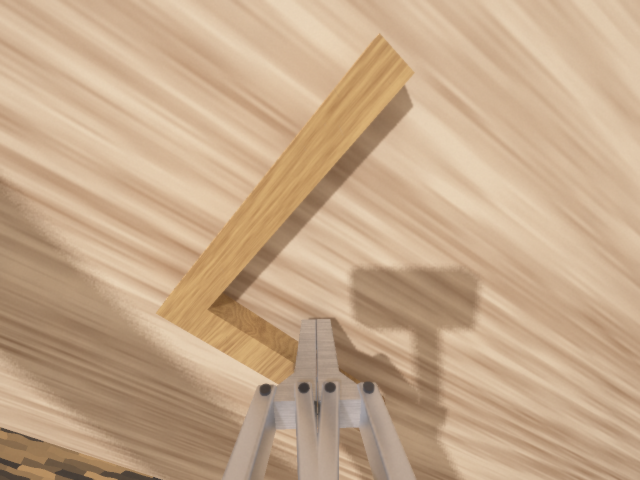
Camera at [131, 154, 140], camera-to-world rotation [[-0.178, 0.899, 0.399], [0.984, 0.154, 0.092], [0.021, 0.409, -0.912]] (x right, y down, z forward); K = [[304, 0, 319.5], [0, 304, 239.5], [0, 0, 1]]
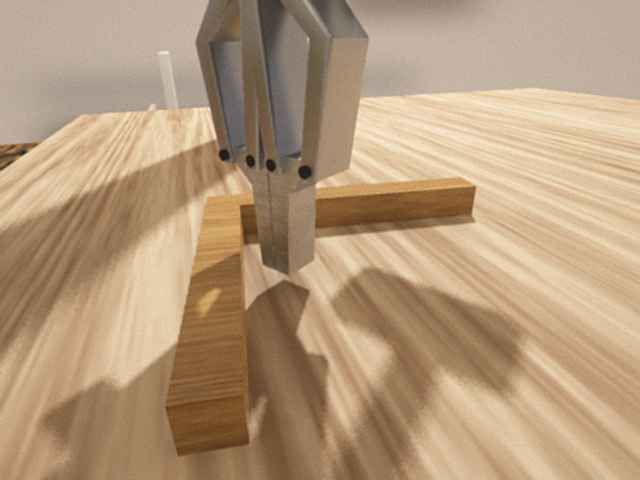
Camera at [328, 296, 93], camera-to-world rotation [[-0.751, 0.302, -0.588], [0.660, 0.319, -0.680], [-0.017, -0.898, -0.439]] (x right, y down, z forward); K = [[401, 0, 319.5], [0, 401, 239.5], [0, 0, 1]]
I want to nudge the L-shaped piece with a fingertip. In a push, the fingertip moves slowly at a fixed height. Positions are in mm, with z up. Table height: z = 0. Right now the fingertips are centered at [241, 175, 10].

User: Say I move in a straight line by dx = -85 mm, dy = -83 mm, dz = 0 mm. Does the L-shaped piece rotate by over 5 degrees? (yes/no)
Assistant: no

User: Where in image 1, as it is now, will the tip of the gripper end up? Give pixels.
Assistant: [149, 140]

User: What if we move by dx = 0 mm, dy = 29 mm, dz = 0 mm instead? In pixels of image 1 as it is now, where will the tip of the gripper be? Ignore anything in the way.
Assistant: [368, 338]

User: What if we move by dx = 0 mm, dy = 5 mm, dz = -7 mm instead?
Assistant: [325, 323]

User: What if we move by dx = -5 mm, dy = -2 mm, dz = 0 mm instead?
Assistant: [314, 323]
